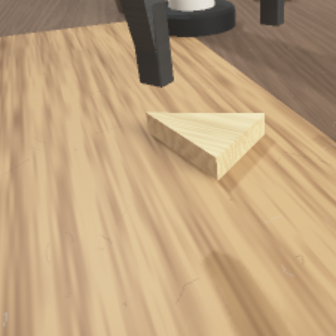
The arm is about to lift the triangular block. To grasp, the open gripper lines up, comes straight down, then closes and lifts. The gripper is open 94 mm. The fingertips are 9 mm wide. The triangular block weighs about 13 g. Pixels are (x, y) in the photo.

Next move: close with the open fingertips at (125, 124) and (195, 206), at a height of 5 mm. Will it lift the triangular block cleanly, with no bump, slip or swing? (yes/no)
no
